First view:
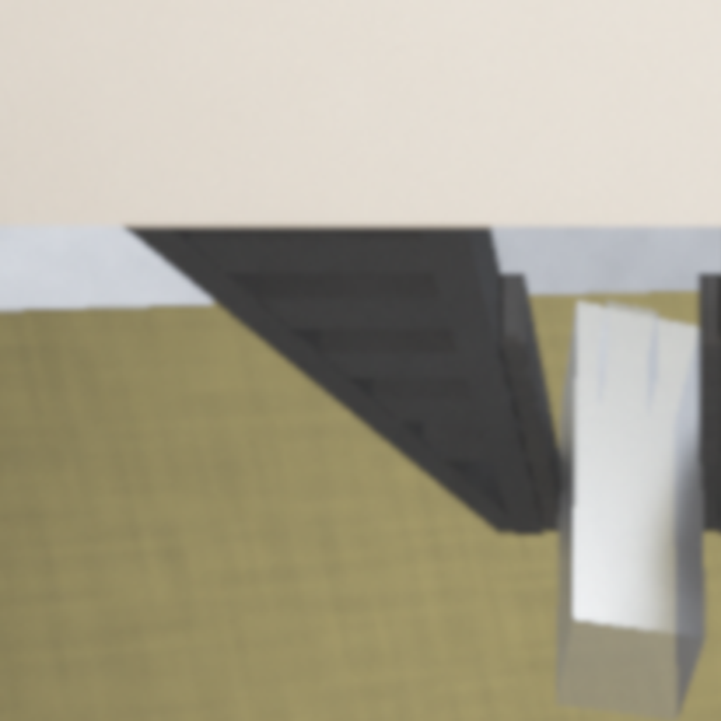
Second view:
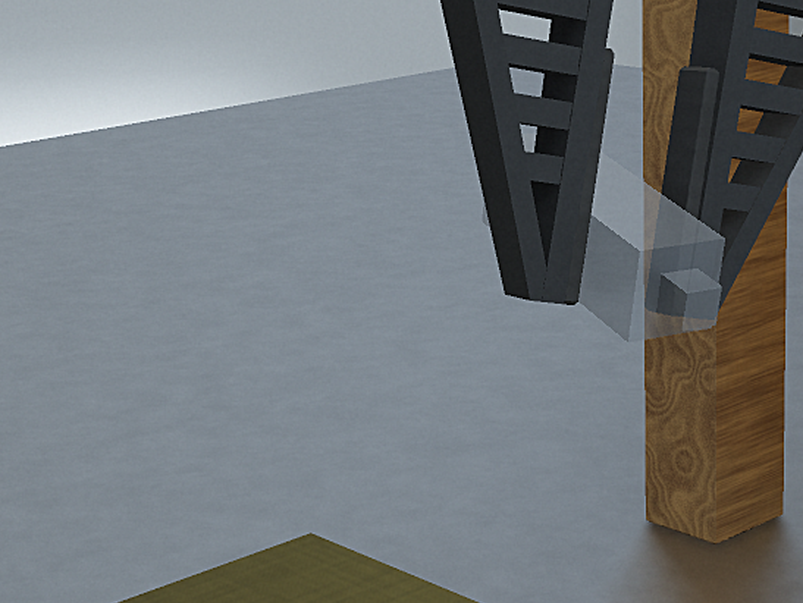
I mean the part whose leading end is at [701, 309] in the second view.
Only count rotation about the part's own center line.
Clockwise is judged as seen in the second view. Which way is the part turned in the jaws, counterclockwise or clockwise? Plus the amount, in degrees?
counterclockwise, 14°
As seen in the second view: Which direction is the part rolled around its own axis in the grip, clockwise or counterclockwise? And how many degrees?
counterclockwise, 14°
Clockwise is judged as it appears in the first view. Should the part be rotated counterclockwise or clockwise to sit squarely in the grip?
counterclockwise
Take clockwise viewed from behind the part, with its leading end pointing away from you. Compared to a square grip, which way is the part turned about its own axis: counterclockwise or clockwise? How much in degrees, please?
clockwise, 14°
